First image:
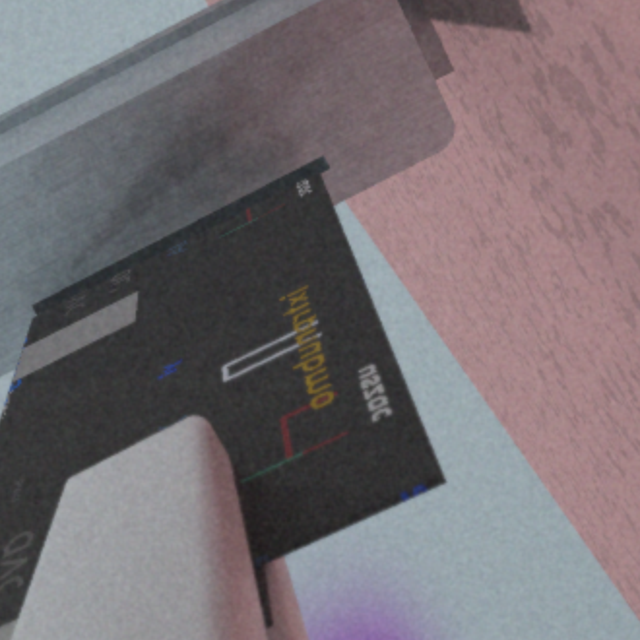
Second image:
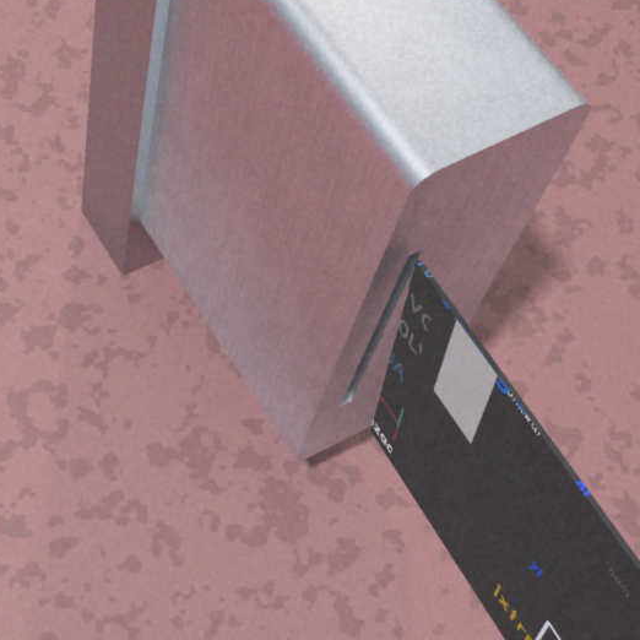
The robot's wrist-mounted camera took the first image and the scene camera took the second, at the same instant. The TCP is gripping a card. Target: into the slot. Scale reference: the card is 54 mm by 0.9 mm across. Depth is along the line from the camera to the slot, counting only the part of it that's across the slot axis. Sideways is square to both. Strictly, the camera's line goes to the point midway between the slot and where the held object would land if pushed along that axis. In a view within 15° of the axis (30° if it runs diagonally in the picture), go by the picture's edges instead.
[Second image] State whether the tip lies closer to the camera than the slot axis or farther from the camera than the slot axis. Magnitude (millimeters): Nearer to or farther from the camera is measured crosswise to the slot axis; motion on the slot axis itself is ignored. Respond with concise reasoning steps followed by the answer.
The second image: tip at (392, 352), slot at (376, 335)
The first image: tip at (174, 248), slot at (180, 237)
Let g be the gap along the axis, d the offset away from the second image's camera, and s the offset to the right in the second image
s ≈ 0.5 mm
In the second image it looks 3.8 mm out along the axis: 0.96 g + 0.29 d = 3.8
In the first image it looks -1.4 mm across the axis (right is positive): 0.76 d - 0.65 s = -1.4
Solving: g = 4.4 mm, d = -1.4 mm
=> 1.4 mm closer
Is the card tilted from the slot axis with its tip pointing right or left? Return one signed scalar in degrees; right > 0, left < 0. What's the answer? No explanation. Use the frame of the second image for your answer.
1
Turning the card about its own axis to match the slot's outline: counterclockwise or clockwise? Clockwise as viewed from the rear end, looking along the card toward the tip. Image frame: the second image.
Clockwise
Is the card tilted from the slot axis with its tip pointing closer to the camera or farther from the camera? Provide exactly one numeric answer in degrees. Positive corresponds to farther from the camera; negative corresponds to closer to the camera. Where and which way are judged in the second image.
8
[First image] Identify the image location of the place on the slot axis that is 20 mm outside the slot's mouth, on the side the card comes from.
(187, 269)
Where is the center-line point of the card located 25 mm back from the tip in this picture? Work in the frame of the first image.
(172, 312)
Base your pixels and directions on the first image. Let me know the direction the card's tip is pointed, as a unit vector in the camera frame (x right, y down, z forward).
[0.01, -0.28, 0.96]
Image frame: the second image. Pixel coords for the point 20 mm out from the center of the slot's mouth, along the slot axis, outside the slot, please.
(444, 430)
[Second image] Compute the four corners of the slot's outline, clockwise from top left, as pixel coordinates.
(408, 256), (422, 249), (351, 401), (339, 406)
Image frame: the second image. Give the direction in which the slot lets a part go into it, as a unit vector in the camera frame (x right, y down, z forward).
[-0.45, -0.77, 0.44]
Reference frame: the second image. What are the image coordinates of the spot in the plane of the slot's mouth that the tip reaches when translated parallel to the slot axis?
(378, 331)
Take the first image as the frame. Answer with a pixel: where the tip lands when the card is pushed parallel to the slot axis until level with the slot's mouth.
(172, 242)
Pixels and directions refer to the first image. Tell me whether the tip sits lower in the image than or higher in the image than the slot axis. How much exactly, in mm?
0.8 mm lower
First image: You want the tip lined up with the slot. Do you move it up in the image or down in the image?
Up
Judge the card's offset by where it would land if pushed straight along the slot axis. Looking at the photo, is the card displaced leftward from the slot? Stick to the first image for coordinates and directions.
Yes
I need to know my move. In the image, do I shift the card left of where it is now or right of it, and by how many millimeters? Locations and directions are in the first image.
Right of it, 1.3 mm
